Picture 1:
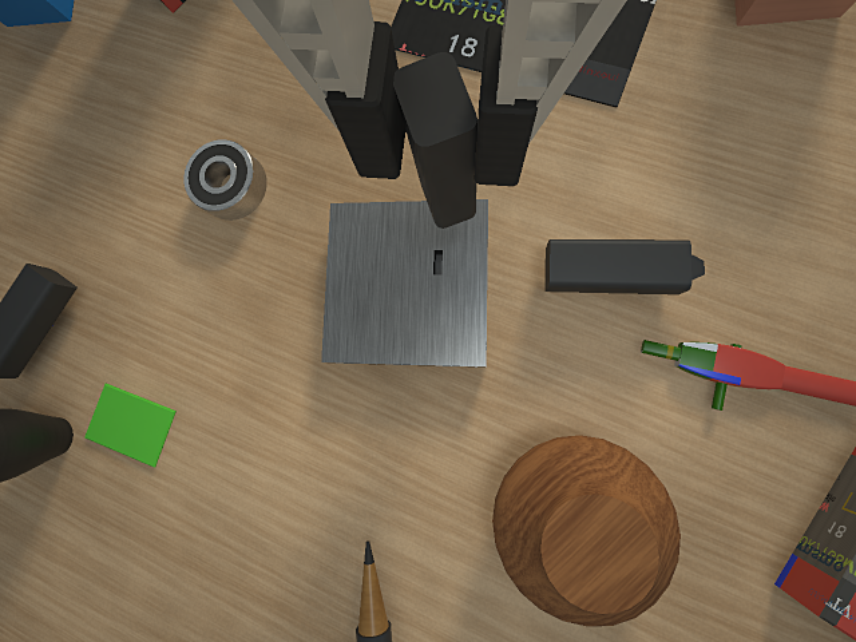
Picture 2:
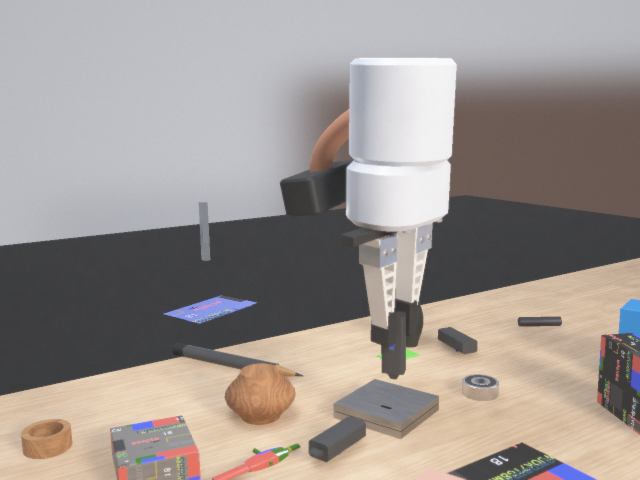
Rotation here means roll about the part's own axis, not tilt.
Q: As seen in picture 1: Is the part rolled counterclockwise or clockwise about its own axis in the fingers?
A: counterclockwise
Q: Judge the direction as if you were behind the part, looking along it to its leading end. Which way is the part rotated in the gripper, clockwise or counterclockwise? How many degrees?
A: 25 degrees counterclockwise
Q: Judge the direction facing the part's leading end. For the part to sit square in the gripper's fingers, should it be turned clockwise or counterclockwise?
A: counterclockwise
